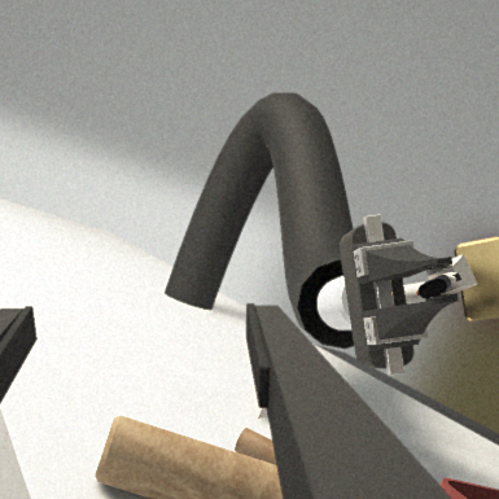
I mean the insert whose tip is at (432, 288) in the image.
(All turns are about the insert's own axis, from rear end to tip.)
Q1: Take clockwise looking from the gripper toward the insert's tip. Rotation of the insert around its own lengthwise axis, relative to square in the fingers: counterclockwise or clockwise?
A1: clockwise
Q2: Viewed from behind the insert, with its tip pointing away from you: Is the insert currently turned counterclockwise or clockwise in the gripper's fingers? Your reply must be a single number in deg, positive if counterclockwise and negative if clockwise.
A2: -14
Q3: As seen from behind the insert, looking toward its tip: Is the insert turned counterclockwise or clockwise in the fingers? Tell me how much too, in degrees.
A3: clockwise, 14 deg
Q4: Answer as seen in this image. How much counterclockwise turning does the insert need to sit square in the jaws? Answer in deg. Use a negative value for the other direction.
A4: -14
